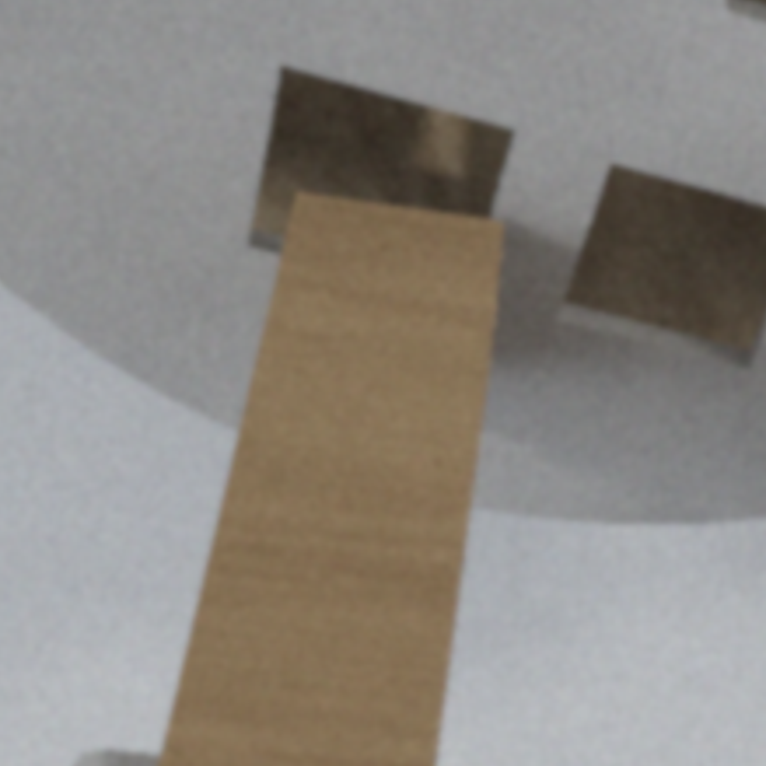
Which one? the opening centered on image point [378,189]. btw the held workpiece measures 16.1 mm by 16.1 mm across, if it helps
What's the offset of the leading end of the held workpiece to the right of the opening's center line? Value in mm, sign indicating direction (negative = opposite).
2.8
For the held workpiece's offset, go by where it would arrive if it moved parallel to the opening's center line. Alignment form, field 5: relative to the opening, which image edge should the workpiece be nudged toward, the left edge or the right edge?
Left edge
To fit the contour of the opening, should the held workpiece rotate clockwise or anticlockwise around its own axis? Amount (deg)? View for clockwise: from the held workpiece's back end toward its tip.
9° clockwise
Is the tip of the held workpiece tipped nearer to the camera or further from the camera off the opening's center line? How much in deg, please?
0°
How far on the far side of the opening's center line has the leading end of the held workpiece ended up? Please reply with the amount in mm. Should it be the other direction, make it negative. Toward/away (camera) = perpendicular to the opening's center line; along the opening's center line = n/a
8.7
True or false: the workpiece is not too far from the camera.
False
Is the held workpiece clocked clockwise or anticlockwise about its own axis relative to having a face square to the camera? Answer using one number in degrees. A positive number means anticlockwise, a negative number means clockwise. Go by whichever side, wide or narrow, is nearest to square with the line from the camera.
6
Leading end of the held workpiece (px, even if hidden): (397, 282)
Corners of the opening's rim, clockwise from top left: (281, 64), (517, 130), (466, 302), (247, 246)
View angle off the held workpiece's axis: 41°
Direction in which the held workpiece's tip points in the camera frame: [0.00, -0.76, 0.65]
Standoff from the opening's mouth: 0.2 mm
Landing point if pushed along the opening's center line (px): (398, 280)
